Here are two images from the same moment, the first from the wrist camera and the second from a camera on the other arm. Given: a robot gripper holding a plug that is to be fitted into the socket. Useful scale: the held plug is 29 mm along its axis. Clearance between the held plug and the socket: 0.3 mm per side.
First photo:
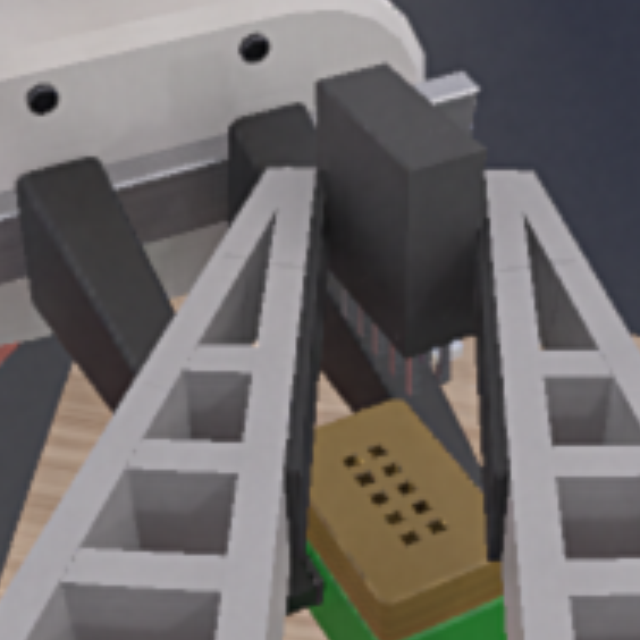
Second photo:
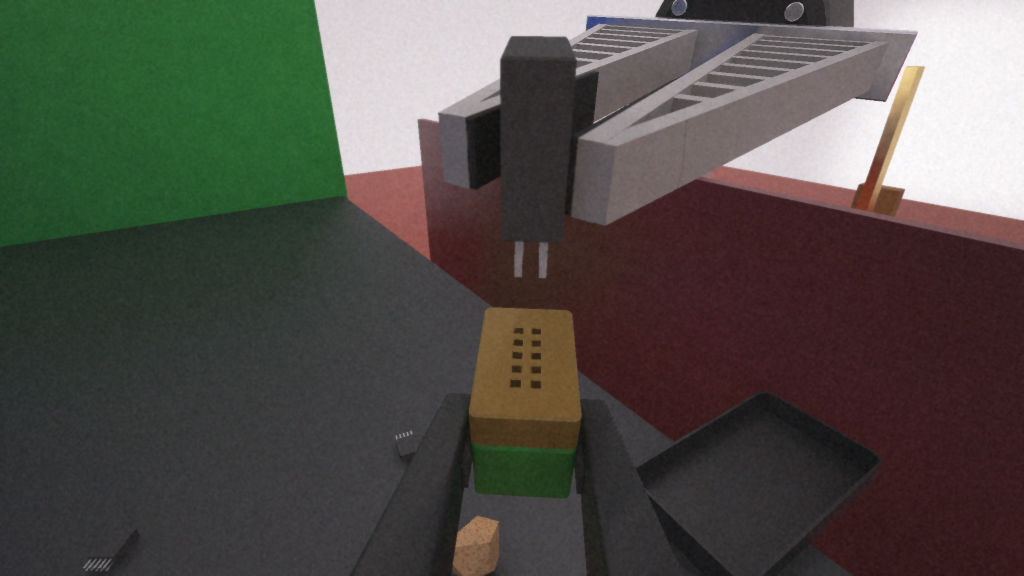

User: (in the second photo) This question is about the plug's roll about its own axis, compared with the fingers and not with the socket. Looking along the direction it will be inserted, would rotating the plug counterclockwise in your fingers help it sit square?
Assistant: No
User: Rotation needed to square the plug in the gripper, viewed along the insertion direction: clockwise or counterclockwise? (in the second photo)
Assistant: Clockwise
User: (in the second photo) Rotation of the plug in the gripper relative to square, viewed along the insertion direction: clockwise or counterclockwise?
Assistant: Counterclockwise
